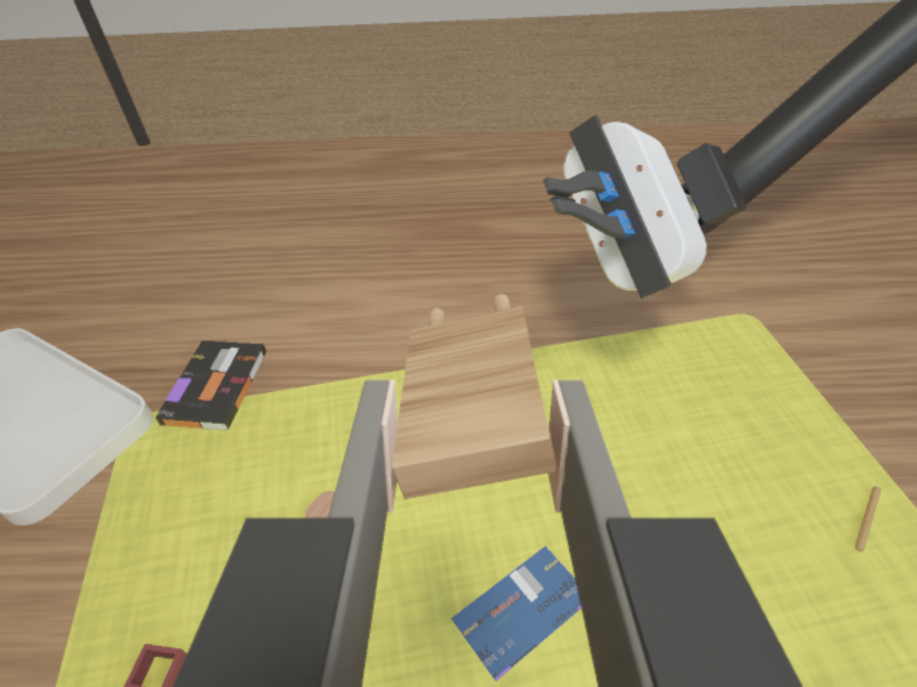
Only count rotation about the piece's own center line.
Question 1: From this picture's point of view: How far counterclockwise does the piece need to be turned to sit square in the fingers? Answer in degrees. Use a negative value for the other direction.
-14
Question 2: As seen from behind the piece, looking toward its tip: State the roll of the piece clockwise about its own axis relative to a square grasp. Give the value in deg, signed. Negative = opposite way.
-14
